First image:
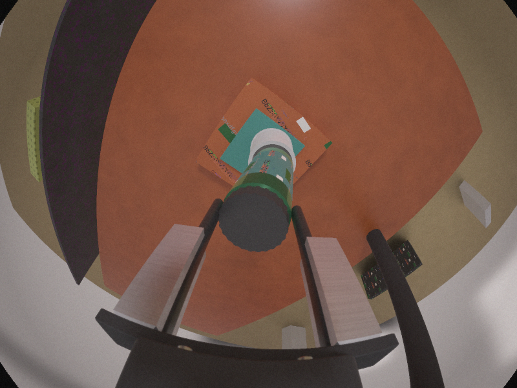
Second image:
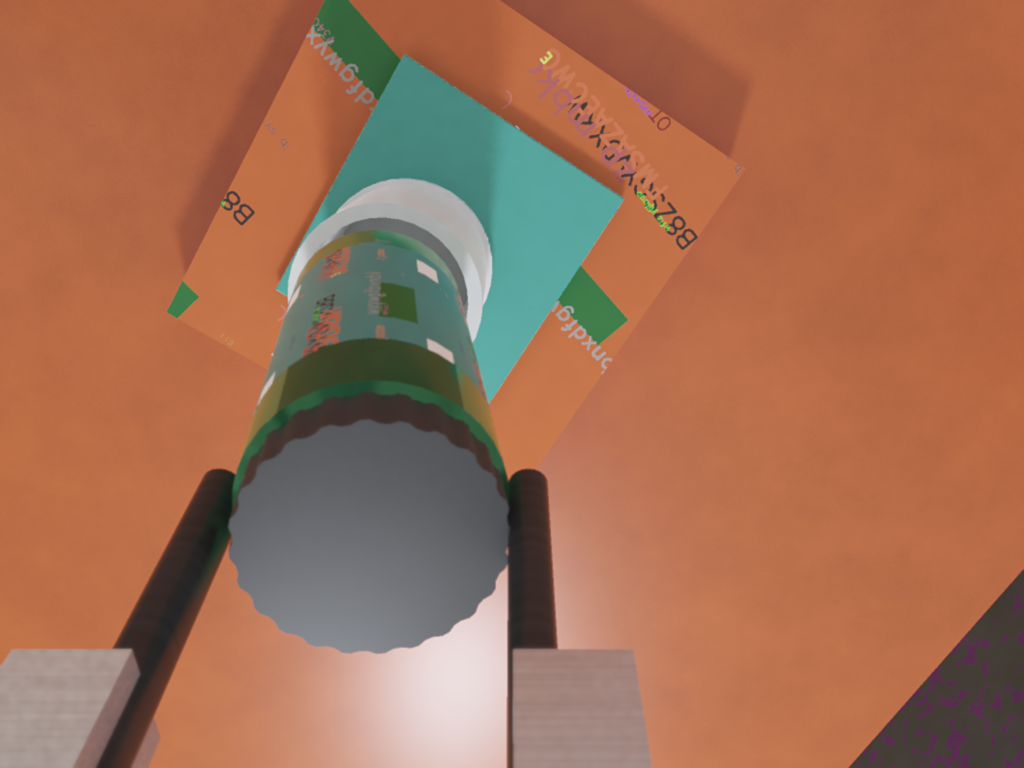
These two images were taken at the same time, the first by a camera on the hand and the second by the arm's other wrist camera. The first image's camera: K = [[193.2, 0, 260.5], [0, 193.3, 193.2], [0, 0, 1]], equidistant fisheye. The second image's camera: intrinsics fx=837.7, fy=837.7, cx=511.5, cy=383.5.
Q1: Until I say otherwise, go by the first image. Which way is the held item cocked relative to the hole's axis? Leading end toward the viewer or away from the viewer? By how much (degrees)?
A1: Away, 7°

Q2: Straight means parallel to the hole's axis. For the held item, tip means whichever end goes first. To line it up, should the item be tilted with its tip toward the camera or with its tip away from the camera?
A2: Tilt it 7° with its tip toward the camera.

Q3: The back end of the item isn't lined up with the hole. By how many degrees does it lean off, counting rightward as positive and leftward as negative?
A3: -7°
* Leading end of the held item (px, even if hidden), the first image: (272, 167)
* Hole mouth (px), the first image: (272, 163)
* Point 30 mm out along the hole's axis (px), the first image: (272, 173)
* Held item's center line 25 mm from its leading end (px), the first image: (270, 173)
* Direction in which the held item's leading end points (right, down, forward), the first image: [0.17, -0.44, 0.88]
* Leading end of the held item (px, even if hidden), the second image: (377, 311)
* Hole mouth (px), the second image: (385, 301)
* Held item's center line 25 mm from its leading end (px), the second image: (377, 338)
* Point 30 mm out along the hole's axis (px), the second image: (371, 323)
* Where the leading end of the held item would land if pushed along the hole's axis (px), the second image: (383, 302)
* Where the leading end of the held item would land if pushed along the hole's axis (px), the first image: (272, 163)

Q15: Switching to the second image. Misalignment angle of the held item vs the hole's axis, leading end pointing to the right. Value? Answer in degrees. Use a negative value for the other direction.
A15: -8

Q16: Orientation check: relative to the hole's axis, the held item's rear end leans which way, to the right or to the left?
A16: Right

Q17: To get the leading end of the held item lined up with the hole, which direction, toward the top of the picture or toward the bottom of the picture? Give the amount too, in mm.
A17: 0 mm
